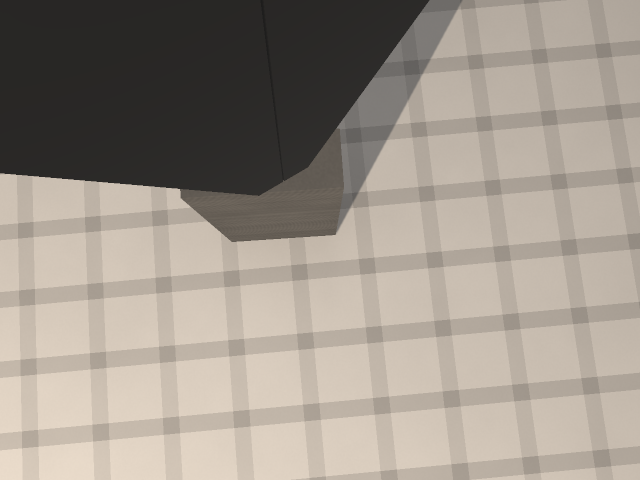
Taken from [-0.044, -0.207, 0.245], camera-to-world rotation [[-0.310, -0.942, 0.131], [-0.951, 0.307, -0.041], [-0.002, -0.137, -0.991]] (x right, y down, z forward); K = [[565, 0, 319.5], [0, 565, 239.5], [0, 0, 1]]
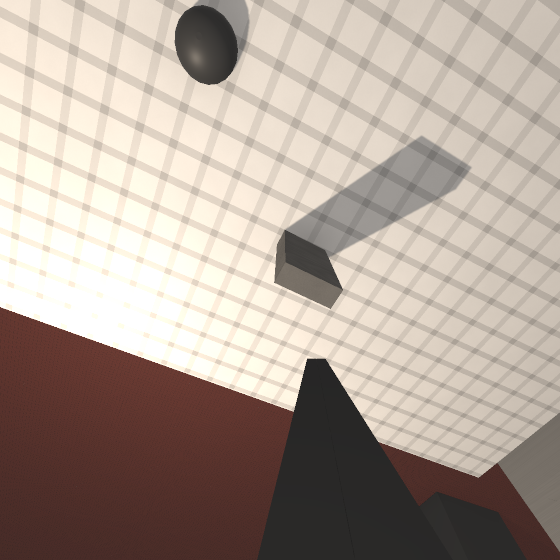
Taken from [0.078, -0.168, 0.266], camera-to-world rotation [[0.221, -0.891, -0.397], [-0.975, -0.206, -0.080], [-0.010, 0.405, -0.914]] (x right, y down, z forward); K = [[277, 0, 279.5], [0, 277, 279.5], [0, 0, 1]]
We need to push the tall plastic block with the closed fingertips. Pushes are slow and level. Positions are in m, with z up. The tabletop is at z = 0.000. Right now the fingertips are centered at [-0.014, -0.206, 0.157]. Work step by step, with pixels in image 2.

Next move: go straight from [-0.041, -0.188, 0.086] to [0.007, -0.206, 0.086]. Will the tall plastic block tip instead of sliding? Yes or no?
Center of mass: [304, 263]
Path: [273, 327] to [312, 277]
The push is 0.086 m up, and the edge of the base is 0.009 m past the center of mass.
Tipping takes table friction over about 0.1, and most tables have more.
Answer: Yes
